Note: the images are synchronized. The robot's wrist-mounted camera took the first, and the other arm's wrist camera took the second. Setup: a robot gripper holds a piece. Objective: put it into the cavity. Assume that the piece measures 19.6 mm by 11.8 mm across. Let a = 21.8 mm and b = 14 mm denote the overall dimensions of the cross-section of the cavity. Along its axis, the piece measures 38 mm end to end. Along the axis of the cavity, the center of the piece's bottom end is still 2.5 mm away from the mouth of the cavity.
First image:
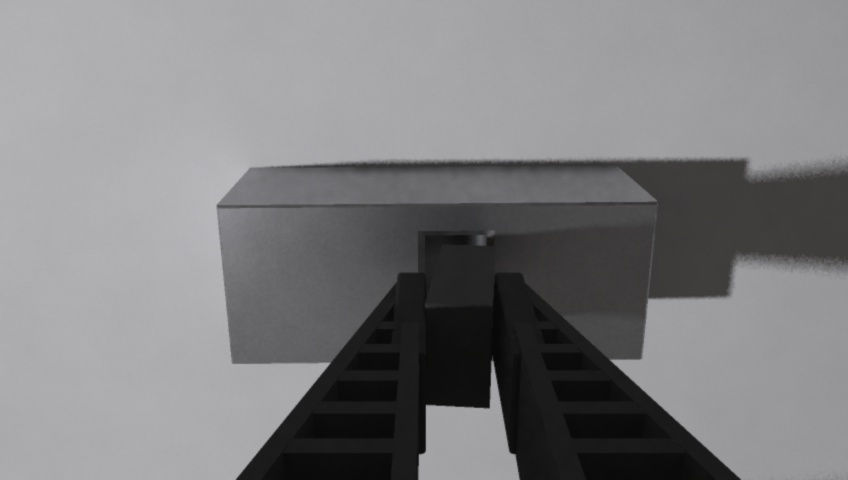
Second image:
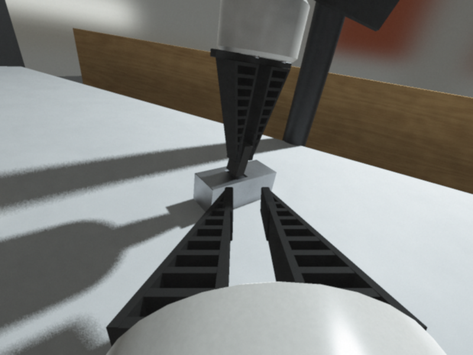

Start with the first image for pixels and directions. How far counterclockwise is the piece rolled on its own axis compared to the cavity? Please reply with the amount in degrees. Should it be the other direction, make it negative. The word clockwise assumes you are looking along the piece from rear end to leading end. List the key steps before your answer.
Across its leading end, its midline runs from (441, 285) to (494, 287)
Matched to the cavity, that would run from (441, 285) to (494, 287)
So it's rolled about 0°
=> 0
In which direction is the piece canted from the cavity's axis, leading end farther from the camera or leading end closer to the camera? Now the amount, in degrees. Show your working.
If it were straight, the piece would be seen about 23° from end-on
It's seen about 19° from end-on
Its rear end leans 23 - 19 = 4° closer to the camera, so its leading end points farther from the camera
=> 4° farther
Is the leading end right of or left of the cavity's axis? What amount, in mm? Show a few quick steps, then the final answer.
Leading end at (467, 286), cavity at (455, 282)
Gap along the axis ≈ 2.5 mm
Pushed straight in, it lands at (467, 282)
Its miss has a component of 11.4 px right
Scale that way ≈ 4.38 px/mm
Offset = 11.4 / 4.38 = 2.6 mm
=> 2.6 mm right
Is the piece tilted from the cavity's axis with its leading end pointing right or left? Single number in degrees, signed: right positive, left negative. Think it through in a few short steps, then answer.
Leading end at (467, 286)
30 mm back along its center line: (460, 339)
If it were straight, that would be at (479, 348)
The difference has a component of 17.4 px left
At about 5.35 px/mm, that's 17.4 / 5.35 = 3.3 mm
Its rear end leans asin(3.3 / 30) = 6° that way, so its leading end points right
=> 6
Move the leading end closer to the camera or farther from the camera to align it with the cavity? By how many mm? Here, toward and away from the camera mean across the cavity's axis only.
0.5 mm closer
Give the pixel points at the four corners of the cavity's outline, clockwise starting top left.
(424, 237), (487, 237), (485, 325), (425, 326)
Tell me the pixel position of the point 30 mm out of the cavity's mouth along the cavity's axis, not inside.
(464, 342)
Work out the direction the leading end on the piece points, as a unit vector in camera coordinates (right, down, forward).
[0.10, -0.27, 0.96]
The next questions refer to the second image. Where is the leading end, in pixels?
(234, 172)
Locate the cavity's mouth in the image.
(236, 173)
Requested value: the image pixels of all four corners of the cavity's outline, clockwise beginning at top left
(226, 170), (235, 168), (246, 176), (237, 178)
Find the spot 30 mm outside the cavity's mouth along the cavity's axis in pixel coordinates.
(239, 150)
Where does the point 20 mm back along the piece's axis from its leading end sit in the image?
(239, 157)
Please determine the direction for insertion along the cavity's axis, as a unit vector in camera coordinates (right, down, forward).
[-0.14, 0.86, 0.49]
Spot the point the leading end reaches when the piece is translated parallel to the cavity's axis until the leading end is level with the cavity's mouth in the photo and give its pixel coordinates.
(234, 173)
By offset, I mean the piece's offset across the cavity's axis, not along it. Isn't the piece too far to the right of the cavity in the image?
No
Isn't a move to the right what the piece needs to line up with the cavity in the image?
Yes
